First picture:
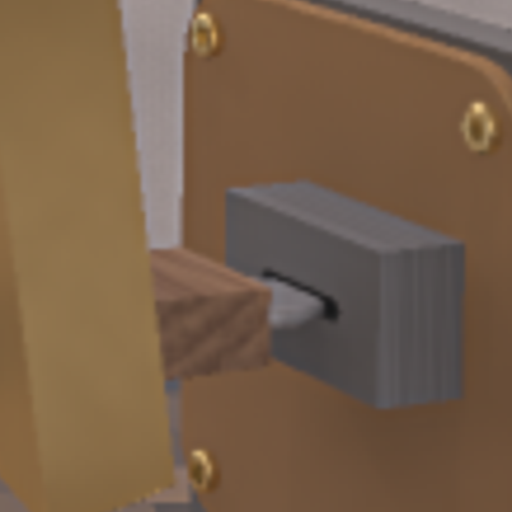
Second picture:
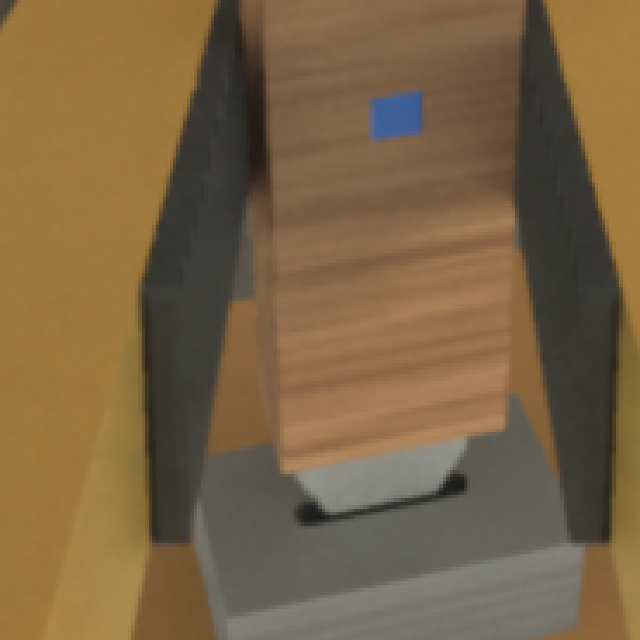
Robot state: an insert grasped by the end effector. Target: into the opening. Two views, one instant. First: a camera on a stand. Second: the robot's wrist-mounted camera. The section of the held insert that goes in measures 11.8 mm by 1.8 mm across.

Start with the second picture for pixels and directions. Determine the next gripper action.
It's lined up and straight, so push it straight in.
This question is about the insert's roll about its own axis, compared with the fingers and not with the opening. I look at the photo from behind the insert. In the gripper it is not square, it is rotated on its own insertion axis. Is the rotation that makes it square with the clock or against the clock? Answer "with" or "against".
with
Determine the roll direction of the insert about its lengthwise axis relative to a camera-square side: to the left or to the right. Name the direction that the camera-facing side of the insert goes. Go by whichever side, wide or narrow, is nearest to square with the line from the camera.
right
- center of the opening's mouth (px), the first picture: (299, 295)
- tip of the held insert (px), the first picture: (298, 296)
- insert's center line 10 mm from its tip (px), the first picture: (203, 307)
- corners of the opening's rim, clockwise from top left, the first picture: (262, 267), (338, 300), (338, 324), (262, 289)
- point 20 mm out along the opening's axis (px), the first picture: (107, 317)
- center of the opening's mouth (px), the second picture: (381, 498)
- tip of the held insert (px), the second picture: (381, 496)
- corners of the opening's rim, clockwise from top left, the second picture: (292, 504), (461, 469), (470, 492), (299, 528)
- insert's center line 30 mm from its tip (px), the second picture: (380, 140)
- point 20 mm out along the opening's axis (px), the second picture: (381, 274)
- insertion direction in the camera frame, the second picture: [0.00, 0.83, 0.55]
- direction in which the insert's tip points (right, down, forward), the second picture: [0.00, 0.84, 0.55]
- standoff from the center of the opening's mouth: 0.02 cm
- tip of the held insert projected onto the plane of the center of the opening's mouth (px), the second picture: (381, 497)
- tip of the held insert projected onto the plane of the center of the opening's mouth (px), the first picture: (299, 296)
